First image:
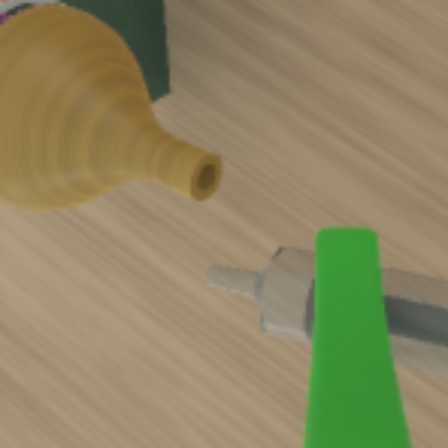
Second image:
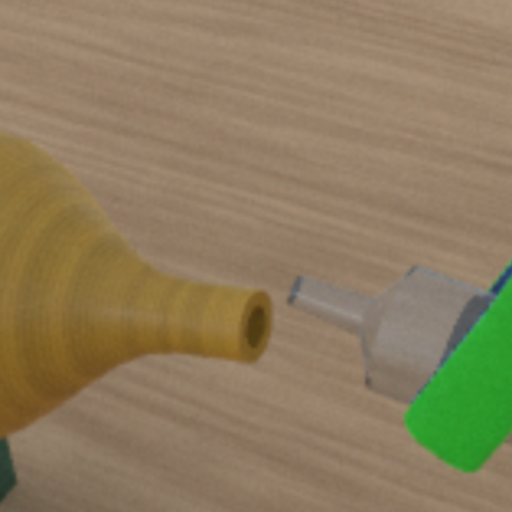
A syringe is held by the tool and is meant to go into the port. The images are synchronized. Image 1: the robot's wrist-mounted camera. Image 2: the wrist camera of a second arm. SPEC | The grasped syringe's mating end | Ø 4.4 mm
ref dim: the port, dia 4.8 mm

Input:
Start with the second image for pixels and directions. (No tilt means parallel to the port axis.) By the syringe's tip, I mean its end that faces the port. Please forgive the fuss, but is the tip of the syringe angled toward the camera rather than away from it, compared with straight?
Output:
Yes
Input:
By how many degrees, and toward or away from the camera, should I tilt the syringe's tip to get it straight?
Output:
10 degrees, away from the camera.
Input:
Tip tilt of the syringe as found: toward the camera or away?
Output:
As found, the tip is tilted 10° toward the camera.
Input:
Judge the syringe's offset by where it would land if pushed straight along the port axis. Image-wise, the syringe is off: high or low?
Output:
High
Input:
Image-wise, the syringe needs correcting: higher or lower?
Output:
Lower
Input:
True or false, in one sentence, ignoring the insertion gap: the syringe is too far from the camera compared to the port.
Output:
False, it is not too far from the camera.
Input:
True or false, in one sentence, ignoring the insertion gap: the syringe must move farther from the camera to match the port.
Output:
True, it must move farther from the camera.
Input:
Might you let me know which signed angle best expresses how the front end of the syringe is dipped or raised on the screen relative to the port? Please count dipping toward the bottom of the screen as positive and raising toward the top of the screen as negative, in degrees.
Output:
-13°
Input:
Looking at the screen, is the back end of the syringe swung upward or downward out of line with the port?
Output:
downward
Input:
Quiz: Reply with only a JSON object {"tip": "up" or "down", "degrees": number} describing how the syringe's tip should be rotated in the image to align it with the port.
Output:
{"tip": "down", "degrees": 13}
